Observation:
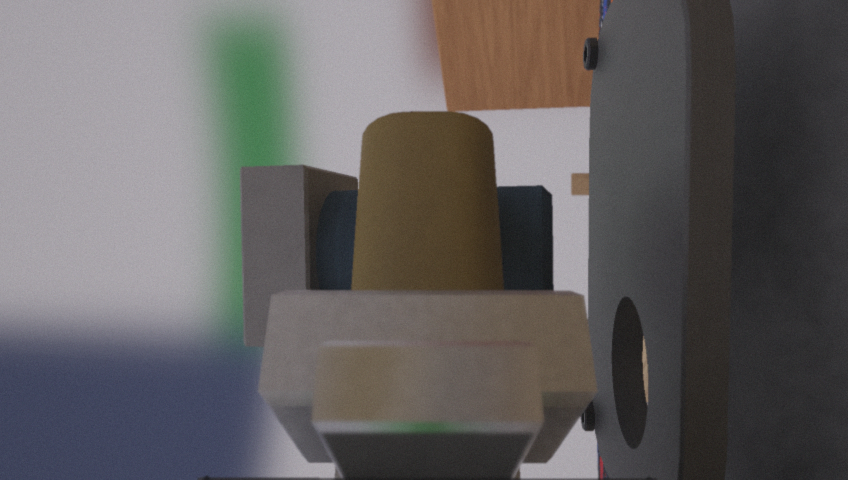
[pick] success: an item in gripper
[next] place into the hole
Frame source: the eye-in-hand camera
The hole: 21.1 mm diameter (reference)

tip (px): (552, 250)
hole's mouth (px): (627, 371)
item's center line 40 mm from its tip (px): (309, 252)
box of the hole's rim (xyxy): [611, 296, 648, 449]
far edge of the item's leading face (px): (552, 254)
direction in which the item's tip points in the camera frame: [0.98, -0.01, -0.19]
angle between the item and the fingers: 94.8 deg
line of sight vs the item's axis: 89.6 deg
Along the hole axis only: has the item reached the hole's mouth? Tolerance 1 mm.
no
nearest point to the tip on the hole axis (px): (561, 370)
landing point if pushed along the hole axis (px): (613, 250)
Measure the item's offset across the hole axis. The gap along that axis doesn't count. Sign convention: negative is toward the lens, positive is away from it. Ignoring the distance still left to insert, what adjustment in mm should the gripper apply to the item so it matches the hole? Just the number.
-7.3
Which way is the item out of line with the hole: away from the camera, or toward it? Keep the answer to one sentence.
It is out of line away from the camera.
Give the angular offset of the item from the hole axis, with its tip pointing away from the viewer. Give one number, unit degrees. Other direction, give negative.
-6.8
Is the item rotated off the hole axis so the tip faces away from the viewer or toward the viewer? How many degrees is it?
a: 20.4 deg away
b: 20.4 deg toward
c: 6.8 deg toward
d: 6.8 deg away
c
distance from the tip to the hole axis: 19.2 mm
